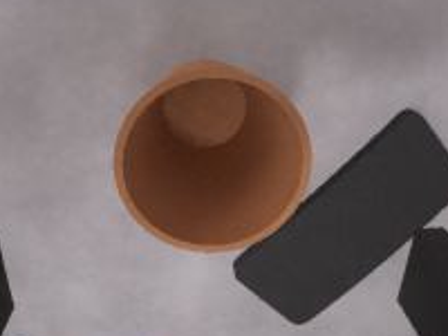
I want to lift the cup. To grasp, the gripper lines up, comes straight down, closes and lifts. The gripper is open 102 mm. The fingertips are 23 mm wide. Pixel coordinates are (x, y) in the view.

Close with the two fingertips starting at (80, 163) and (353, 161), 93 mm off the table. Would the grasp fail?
Yes
